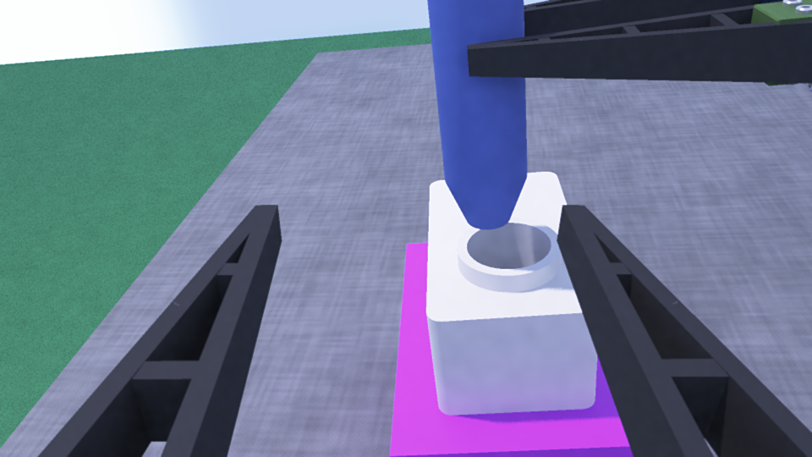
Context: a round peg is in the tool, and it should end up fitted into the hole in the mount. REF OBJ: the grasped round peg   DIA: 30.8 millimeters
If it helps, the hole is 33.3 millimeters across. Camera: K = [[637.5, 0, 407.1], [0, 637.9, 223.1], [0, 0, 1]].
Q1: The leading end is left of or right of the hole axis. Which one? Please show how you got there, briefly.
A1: Leading end at (488, 218), hole at (508, 244)
Gap along the axis ≈ 13.1 mm
Pushed straight in, it lands at (489, 245)
Its miss has a component of 18.6 px left
Scale that way ≈ 2.53 px/mm
Offset = 18.6 / 2.53 = 7.4 mm
Answer: Left
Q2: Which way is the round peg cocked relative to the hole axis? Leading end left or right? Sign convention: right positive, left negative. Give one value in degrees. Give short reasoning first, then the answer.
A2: Leading end at (488, 218)
50 mm back along its center line: (480, 95)
If it were straight, that would be at (480, 95)
The difference has a component of 0.0 px left
At about 2.89 px/mm, that's 0.0 / 2.89 = 0.0 mm
Its top leans asin(0.0 / 50) = 0° that way
Answer: 0
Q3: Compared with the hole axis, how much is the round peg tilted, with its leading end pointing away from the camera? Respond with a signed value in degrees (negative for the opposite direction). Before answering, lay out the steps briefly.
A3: If it were straight, the round peg would be seen about 59° from end-on
It's seen about 59° from end-on
Its top leans 59 - 59 = 0°
Answer: 0
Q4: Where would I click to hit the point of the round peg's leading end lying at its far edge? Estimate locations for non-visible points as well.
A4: (487, 207)
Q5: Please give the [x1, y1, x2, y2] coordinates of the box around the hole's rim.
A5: [466, 222, 551, 269]
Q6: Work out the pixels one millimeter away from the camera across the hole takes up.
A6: 1.4
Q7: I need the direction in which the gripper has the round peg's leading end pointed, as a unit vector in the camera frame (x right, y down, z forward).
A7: [0.12, 0.85, 0.52]
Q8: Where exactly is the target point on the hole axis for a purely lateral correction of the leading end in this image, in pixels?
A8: (507, 216)
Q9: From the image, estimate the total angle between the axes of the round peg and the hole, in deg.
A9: 0 degrees
